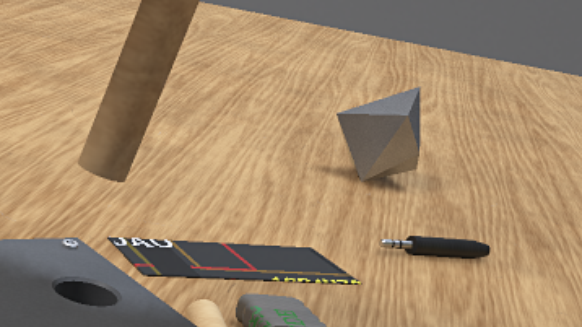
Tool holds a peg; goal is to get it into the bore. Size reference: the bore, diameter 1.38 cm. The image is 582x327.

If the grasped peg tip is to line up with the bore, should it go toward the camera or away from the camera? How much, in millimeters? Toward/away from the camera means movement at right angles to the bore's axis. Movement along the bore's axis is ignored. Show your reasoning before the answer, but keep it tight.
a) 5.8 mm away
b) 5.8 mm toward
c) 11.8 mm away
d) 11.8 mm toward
Tip at (101, 171), bore at (86, 291)
Gap along the axis ≈ 25.3 mm
Pushed straight in, it lands at (79, 279)
Its miss has a component of 9.8 px away from the camera
Scale that way ≈ 1.68 px/mm
Offset = 9.8 / 1.68 = 5.8 mm
=> b
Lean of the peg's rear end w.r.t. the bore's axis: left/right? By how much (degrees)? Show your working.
Tip at (101, 171)
30 mm back along its center line: (155, 37)
If it were straight, that would be at (130, 31)
The difference has a component of 25.7 px right
At about 4.95 px/mm, that's 25.7 / 4.95 = 5.2 mm
Its rear end leans asin(5.2 / 30) = 10° that way, so its tip points left
=> 10° right
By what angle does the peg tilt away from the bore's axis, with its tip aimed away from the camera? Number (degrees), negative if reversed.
-3
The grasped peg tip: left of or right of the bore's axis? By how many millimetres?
2.2 mm left
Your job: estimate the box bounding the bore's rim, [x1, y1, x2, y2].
[55, 277, 118, 304]
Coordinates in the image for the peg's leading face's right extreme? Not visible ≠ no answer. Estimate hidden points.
(125, 180)
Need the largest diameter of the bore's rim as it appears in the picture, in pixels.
64
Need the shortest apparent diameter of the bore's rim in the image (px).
24
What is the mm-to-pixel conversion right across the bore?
4.7
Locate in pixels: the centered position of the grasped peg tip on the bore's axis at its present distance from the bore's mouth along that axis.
(110, 180)
